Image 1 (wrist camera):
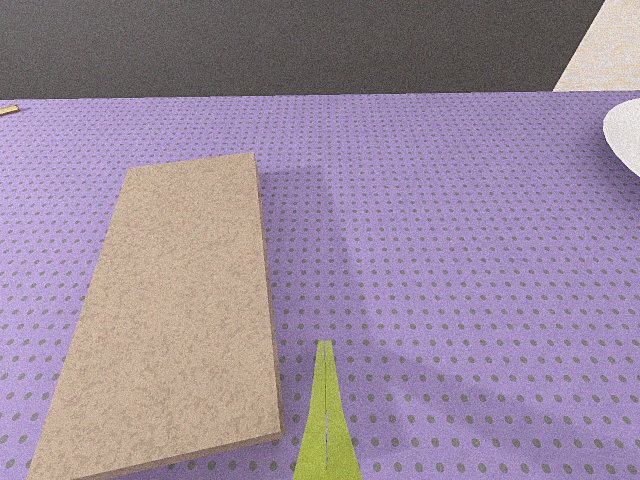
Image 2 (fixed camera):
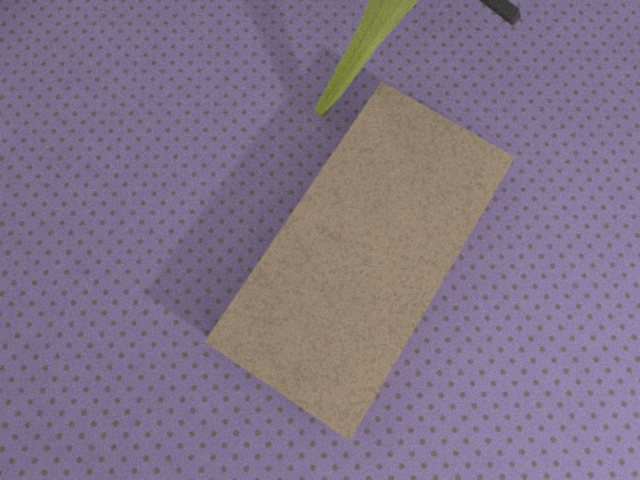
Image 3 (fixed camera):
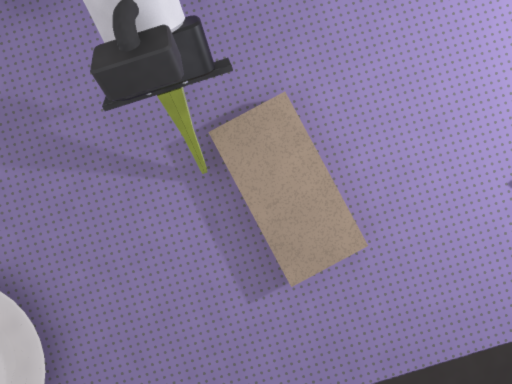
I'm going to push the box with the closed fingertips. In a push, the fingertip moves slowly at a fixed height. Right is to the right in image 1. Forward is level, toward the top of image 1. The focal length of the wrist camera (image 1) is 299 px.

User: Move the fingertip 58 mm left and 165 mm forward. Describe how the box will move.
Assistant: It slides along with almost no turn.

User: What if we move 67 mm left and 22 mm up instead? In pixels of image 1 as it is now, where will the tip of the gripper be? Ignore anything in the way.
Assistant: (177, 330)
